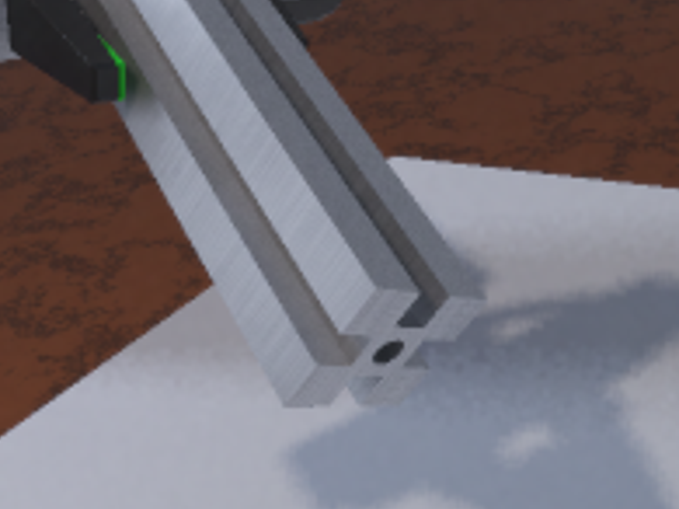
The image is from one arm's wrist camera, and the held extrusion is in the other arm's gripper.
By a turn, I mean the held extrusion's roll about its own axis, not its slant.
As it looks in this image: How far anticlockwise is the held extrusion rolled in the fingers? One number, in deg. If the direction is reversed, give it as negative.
-24
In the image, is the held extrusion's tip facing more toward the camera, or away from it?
toward
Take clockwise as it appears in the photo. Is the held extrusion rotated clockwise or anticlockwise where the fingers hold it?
clockwise
